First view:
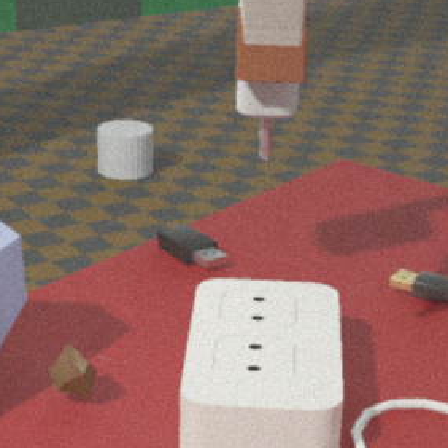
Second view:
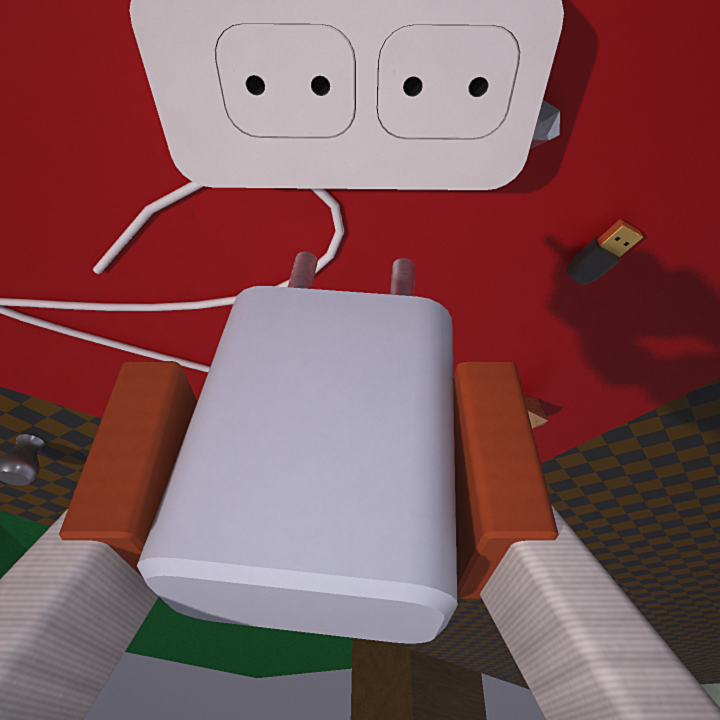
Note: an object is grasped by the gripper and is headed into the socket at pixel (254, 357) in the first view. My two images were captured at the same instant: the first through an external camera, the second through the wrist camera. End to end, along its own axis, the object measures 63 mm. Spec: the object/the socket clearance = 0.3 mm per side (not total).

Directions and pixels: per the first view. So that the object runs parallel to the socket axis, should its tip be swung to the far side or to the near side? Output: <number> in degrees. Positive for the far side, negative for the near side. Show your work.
Tip at (265, 147)
20 mm back along its center line: (267, 97)
If it were straight, that would be at (268, 96)
The difference has a component of 1.3 px to the near side
At about 0.78 px/mm, that's 1.3 / 0.78 = 1.7 mm
Its rear end leans asin(1.7 / 20) = 5° that way, so its tip points to the far side
Answer: -5
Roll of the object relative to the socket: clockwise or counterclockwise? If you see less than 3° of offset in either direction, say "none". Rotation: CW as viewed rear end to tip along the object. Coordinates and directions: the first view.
none
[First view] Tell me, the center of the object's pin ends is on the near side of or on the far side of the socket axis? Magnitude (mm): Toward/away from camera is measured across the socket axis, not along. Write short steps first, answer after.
The first view: tip at (265, 147), socket at (254, 357)
The second view: tip at (355, 262), socket at (287, 85)
Let g be the gap along the axis, d the offset away from the first view's camera, and s the offset to the right in the first view
s ≈ 0.7 mm
In the first view it looks 79.2 mm out along the axis: 0.9 g + 0.44 d = 79.2
In the second view it looks 20.2 mm across the axis (right is positive): 0.94 d + 0.35 s = 20.2
Solving: g = 77.6 mm, d = 21.2 mm
Answer: 21.2 mm to the far side
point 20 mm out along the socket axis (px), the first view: (256, 310)
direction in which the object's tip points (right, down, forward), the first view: [-0.03, 0.86, 0.51]
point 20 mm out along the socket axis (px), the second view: (280, 118)
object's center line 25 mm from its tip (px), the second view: (339, 360)
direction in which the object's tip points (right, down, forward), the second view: [0.10, -0.76, 0.64]
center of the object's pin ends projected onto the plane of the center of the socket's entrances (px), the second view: (361, 87)
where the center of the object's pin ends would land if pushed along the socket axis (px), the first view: (257, 333)
